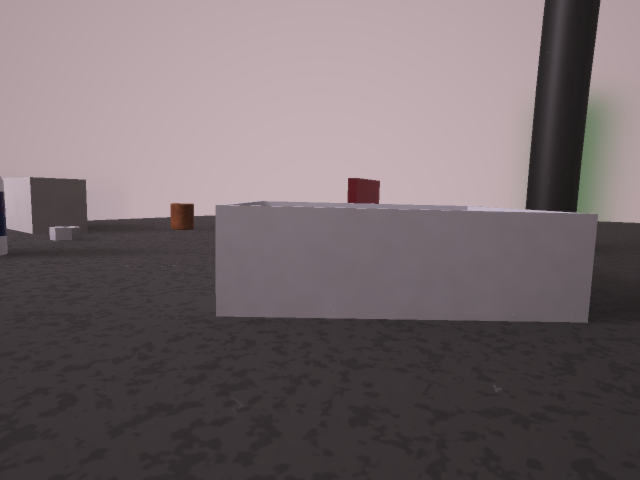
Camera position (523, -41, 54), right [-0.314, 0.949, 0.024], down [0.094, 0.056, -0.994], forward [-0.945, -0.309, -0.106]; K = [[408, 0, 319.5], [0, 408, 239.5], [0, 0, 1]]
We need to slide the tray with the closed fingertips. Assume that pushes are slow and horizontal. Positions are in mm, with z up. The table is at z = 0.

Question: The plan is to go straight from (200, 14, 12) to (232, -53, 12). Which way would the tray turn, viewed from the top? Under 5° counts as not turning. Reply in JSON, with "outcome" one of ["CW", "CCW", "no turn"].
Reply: {"outcome": "CCW"}
